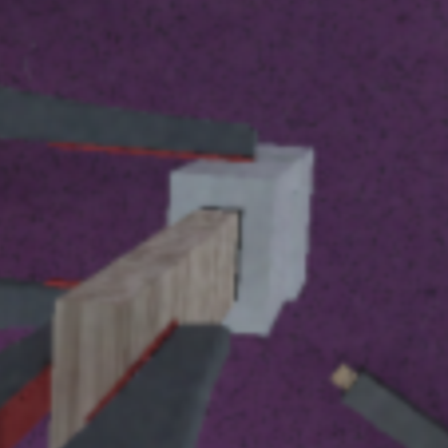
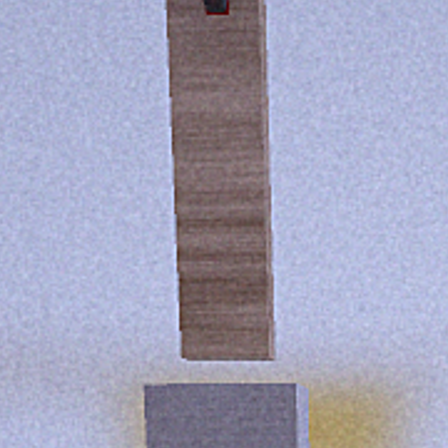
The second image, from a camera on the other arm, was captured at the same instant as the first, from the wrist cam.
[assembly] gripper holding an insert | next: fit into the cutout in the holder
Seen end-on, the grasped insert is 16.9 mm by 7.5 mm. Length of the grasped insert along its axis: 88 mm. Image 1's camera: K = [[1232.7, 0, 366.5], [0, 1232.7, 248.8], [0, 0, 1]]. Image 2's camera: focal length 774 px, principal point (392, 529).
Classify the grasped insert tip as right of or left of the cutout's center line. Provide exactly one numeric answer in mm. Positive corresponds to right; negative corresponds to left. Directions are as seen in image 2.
-0.1

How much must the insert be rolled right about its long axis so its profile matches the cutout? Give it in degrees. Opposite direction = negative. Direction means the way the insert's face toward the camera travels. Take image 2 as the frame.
0

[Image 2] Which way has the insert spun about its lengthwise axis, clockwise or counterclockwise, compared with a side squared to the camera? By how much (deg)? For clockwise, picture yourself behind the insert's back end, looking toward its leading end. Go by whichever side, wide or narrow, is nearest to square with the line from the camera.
clockwise, 12 deg
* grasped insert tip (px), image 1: (214, 258)
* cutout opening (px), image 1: (219, 254)
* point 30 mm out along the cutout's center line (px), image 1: (190, 282)
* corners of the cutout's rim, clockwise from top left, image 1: (200, 205), (243, 208), (237, 302), (195, 299)
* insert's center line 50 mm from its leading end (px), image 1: (158, 312)
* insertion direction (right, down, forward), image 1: [0.03, -0.14, 0.99]
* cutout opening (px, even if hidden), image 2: (230, 386)
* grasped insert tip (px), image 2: (229, 359)
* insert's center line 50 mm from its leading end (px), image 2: (219, 87)
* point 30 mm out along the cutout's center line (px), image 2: (225, 227)
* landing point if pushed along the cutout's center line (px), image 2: (230, 386)
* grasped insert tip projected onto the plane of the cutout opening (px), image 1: (219, 253)

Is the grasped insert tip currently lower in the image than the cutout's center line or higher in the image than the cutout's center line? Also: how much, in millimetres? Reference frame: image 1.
higher, 0.1 mm
